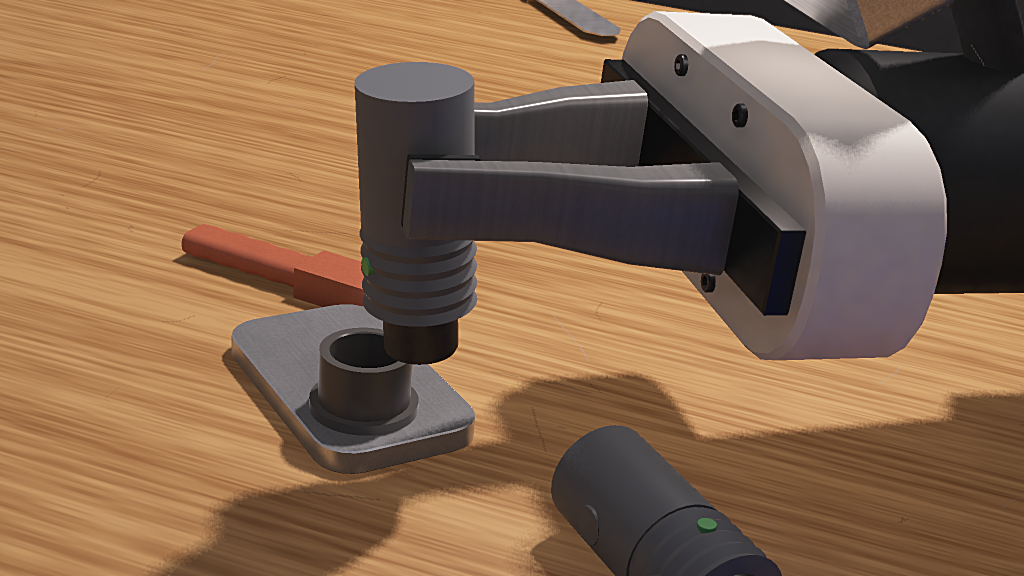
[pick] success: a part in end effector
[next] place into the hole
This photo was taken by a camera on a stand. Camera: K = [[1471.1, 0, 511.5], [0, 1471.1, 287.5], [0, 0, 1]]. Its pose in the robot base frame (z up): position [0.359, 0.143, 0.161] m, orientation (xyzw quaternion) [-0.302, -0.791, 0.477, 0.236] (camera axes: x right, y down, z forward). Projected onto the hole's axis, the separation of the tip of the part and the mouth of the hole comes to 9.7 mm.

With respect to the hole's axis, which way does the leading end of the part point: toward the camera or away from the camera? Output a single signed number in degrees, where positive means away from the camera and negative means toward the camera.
+1

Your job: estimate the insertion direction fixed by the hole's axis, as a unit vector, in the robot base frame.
[0.00, 0.00, -1.00]

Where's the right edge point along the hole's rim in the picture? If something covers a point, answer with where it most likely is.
(403, 351)

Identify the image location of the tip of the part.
(421, 346)

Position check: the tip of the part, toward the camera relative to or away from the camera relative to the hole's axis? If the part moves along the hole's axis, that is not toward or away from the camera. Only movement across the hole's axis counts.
toward

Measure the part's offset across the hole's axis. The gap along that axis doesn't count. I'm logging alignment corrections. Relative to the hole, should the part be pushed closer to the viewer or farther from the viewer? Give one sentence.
It should be pushed farther from the viewer.

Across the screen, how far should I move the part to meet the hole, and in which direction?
12.5 mm to the left

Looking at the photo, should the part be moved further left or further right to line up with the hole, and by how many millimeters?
Further left, 12.5 mm

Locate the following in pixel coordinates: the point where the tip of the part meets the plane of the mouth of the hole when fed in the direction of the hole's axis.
(418, 384)

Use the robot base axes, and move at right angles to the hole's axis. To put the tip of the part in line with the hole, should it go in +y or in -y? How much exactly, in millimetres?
19.7 mm -y

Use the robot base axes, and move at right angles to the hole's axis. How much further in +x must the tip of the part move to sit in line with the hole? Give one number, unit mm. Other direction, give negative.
-0.9

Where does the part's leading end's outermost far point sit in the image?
(421, 329)

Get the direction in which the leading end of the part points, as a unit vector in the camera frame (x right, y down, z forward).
[-0.01, 0.89, 0.46]

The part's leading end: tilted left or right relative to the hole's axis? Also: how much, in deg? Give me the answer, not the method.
5° right

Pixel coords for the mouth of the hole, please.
(366, 349)

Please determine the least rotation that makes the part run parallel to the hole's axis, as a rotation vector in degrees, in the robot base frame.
[-2, -4, 0]

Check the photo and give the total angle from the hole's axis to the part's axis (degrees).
5
